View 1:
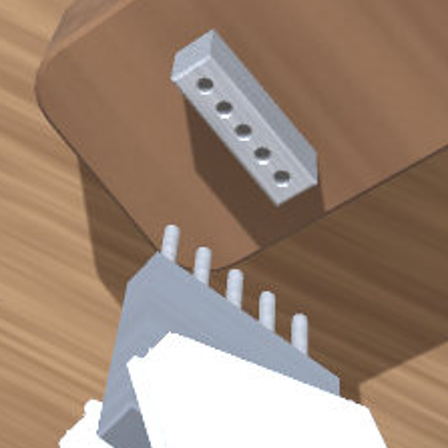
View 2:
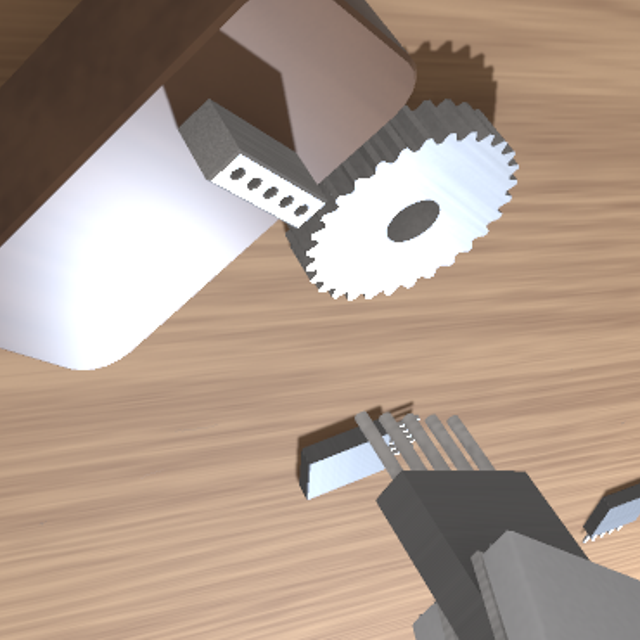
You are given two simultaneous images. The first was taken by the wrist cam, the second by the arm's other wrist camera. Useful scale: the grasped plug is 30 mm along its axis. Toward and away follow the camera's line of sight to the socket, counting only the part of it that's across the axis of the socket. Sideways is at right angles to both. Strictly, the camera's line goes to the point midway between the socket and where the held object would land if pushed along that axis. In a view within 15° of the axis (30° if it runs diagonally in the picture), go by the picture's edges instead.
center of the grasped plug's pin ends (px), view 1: (235, 275)
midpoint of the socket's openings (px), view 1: (243, 132)
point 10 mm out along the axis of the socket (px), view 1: (241, 168)
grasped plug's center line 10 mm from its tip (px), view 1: (230, 337)
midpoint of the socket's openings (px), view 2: (270, 192)
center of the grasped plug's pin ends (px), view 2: (407, 417)
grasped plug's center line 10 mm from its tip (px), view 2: (459, 495)
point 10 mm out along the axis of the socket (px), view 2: (306, 251)
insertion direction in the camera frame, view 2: [-0.36, -0.71, 0.61]
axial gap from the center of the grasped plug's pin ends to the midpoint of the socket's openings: 34.1 mm
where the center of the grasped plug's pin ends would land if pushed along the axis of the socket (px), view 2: (270, 192)
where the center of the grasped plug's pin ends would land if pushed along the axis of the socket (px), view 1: (244, 133)
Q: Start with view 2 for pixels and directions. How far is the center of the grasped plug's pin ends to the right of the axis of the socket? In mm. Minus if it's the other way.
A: 0.0
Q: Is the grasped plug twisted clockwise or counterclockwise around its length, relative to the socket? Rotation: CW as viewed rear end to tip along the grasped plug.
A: counterclockwise
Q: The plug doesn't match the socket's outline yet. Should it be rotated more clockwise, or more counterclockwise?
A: It should be rotated more clockwise.
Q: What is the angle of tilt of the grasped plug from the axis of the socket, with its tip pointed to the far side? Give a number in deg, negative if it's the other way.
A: +3
